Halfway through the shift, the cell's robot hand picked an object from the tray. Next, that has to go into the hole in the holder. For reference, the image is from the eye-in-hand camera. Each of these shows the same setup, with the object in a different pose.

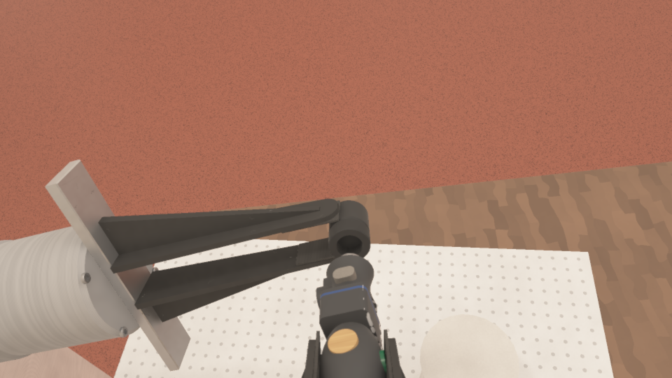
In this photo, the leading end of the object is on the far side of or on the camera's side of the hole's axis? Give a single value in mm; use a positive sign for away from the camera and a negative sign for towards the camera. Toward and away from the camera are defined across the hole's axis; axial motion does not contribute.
0.0
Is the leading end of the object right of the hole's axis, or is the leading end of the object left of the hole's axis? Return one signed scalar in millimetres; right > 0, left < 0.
0.0
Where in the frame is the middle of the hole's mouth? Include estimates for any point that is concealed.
[349, 246]
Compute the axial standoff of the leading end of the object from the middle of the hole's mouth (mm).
11.6

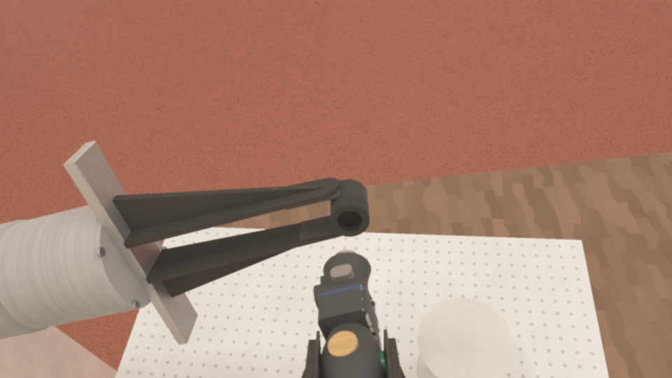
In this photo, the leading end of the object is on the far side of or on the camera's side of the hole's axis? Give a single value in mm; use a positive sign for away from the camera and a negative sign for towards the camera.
-0.7
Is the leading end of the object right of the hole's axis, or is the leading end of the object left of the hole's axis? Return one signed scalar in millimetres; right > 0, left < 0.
-1.7
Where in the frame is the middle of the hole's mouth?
[349, 221]
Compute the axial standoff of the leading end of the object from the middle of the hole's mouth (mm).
28.3

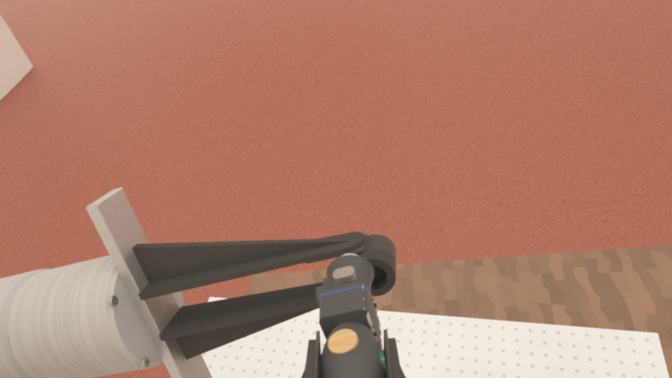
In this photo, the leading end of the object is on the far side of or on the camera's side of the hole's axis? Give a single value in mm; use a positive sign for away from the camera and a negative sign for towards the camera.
-5.4
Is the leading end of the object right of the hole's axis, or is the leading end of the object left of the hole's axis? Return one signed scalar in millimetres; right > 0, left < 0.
-10.3
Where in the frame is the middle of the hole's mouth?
[373, 277]
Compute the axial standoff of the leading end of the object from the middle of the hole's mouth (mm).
1.2
